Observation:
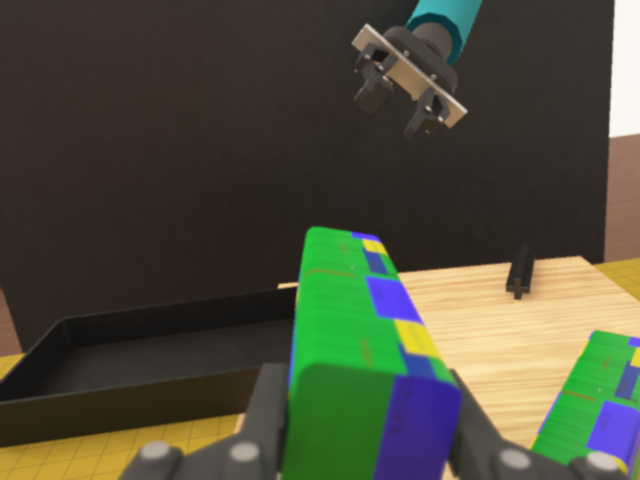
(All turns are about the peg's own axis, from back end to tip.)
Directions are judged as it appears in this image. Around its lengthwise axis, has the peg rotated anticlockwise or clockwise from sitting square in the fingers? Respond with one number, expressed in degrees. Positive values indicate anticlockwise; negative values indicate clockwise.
-7
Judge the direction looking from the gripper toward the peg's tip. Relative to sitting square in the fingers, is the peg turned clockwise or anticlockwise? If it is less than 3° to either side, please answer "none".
Clockwise
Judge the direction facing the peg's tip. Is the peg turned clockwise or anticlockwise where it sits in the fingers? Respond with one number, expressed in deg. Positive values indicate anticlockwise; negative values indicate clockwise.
7
